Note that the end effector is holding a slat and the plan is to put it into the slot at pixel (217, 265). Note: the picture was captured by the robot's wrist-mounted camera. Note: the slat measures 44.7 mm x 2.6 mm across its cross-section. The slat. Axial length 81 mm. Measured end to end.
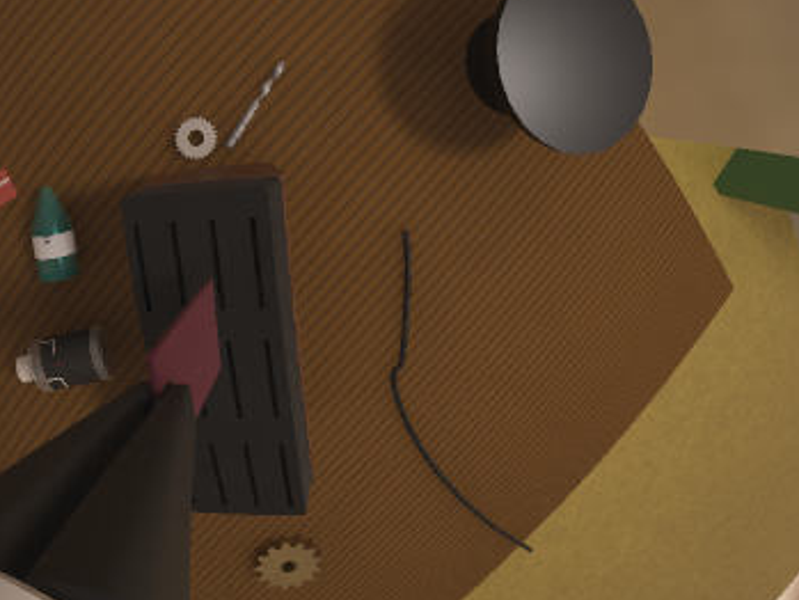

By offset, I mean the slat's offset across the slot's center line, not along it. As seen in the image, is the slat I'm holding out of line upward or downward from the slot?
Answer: downward
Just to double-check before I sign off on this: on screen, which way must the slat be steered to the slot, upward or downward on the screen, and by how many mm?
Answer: Upward, 25 mm
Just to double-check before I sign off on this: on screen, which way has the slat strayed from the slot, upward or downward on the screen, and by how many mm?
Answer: Downward, 25 mm
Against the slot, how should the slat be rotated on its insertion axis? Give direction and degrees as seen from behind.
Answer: Anticlockwise 3°
